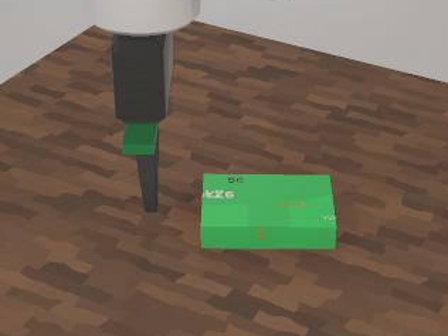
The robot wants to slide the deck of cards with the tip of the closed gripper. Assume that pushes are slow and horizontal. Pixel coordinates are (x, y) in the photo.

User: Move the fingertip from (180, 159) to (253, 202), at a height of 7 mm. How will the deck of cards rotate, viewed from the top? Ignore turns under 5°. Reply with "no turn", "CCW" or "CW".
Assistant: CCW
